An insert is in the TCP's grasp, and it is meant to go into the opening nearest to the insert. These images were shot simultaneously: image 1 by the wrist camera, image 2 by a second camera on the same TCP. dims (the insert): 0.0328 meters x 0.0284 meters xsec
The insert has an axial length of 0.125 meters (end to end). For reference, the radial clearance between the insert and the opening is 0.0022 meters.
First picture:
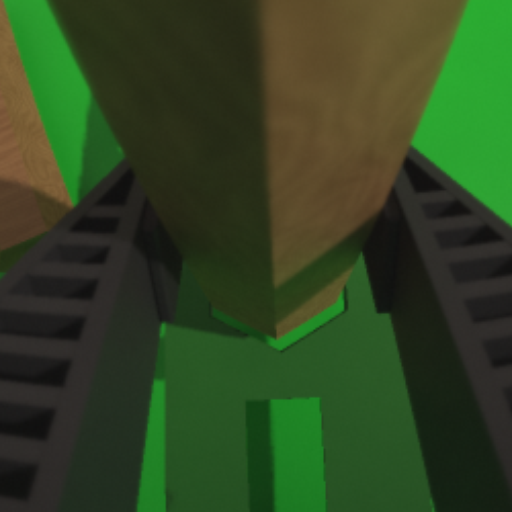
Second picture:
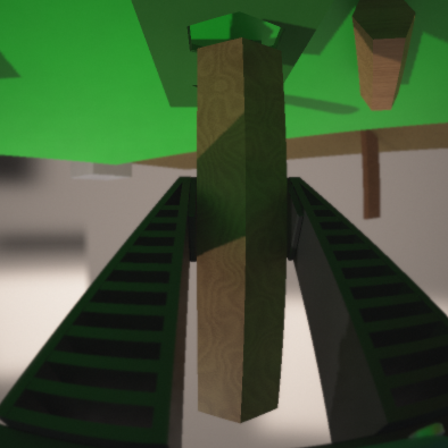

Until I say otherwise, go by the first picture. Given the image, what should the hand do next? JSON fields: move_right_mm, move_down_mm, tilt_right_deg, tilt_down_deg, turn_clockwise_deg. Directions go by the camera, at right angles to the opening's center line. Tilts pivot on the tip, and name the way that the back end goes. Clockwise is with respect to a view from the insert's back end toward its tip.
{"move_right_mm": 0.8, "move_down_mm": -0.9, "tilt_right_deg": 0, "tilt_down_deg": 0, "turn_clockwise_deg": 0}
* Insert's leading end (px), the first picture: [273, 272]
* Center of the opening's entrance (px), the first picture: [276, 276]
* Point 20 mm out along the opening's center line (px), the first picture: [276, 257]
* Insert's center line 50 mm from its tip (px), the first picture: [270, 203]
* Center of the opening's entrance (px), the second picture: [234, 39]
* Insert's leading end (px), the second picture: [237, 59]
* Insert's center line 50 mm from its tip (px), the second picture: [240, 198]
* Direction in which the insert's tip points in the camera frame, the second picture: [0.00, -1.00, 0.02]
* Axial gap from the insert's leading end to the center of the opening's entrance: 8.6 mm
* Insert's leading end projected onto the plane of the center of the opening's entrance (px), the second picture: [237, 38]
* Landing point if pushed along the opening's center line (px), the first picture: [273, 280]

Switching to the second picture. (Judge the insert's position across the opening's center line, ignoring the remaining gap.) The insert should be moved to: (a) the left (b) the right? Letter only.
a
